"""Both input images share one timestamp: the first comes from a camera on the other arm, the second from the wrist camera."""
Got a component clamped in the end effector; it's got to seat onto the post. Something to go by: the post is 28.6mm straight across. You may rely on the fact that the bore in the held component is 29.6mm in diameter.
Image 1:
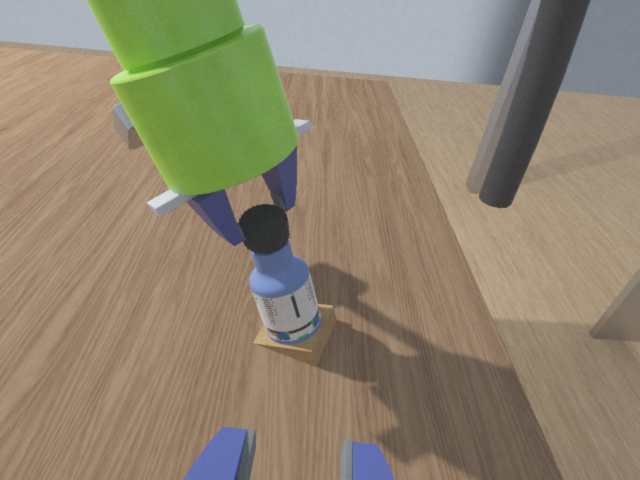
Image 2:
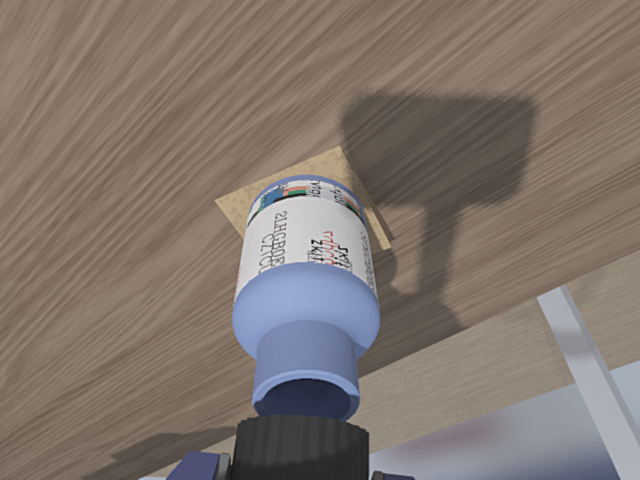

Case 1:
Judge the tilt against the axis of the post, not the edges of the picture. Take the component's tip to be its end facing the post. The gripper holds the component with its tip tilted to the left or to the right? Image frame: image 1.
The tip is tilted to the left.
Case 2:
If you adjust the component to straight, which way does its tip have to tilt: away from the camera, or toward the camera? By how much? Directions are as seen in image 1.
Toward the camera, 18 degrees
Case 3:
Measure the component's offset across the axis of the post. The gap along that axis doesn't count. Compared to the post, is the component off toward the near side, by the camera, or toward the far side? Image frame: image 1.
Toward the near side, 0.8 mm.
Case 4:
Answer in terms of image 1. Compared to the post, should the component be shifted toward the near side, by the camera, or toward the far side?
Toward the far side, 0.8 mm.
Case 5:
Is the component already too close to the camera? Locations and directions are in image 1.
Yes
